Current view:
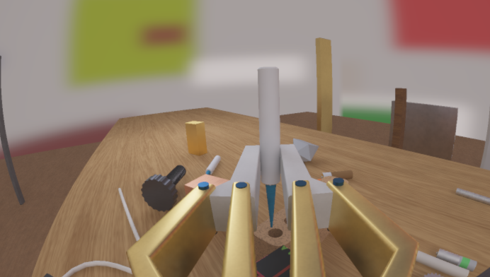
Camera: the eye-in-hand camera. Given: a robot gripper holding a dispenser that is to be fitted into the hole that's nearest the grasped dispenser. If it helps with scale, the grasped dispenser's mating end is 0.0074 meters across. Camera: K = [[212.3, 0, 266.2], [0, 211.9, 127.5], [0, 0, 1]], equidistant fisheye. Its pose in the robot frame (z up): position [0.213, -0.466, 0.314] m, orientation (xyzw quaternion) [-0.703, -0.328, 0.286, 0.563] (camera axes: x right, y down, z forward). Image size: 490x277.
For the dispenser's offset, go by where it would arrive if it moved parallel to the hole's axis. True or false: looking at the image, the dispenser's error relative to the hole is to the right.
False
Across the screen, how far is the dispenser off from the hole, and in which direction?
2.6 mm to the left
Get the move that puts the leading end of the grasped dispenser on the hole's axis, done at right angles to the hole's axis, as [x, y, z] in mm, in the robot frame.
[0.6, 2.9, 0.0]
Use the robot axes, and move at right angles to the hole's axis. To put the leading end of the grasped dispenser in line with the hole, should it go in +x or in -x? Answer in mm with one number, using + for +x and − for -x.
0.6
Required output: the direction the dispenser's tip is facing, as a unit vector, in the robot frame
[0.00, -0.01, -1.00]
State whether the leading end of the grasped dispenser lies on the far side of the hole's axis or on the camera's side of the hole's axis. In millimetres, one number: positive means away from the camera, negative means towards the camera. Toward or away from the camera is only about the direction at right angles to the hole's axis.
-1.4
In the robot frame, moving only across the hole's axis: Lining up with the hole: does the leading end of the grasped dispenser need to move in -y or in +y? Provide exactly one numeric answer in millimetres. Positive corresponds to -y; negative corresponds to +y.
-2.9
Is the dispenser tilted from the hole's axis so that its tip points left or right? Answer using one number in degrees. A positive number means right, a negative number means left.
0
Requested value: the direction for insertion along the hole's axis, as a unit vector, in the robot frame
[0.00, 0.00, -1.00]
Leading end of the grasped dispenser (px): (271, 227)
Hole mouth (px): (275, 232)
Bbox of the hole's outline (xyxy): [267, 228, 282, 237]
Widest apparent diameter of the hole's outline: 15 px
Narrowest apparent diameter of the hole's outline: 9 px
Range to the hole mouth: 16.5 cm
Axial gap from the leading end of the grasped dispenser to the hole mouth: 7.1 mm
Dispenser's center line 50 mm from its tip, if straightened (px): (269, 164)
